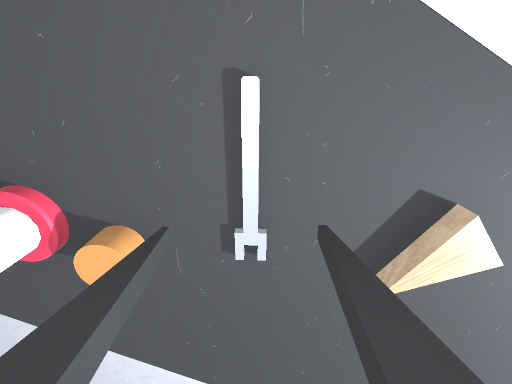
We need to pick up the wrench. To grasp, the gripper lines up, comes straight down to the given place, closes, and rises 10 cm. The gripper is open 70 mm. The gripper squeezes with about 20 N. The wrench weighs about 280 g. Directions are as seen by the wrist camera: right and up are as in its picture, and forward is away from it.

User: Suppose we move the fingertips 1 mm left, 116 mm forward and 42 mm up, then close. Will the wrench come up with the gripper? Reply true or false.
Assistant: false

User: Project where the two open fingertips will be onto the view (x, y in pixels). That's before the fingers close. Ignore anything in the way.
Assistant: [212, 168] and [285, 167]
